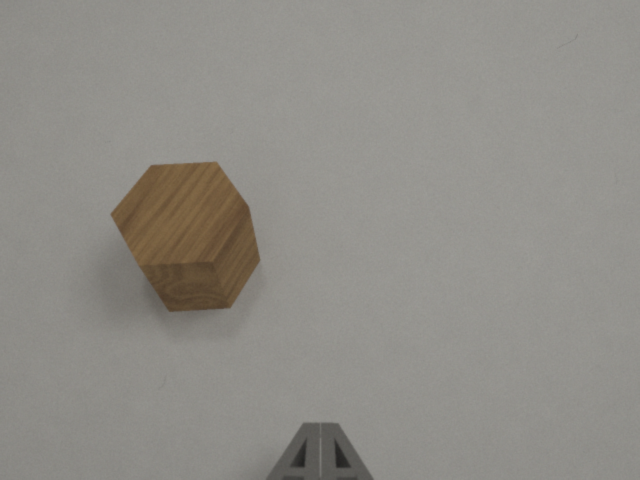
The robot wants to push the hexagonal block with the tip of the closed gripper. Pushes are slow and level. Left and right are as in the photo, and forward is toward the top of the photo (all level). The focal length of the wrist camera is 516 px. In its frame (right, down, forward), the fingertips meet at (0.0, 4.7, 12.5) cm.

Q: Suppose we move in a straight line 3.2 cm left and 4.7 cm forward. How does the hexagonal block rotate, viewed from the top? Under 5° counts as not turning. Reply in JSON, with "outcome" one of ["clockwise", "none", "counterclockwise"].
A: {"outcome": "none"}

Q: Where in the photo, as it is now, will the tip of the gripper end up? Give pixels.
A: (208, 261)

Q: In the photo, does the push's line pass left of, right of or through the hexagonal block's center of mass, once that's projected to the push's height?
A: Through it
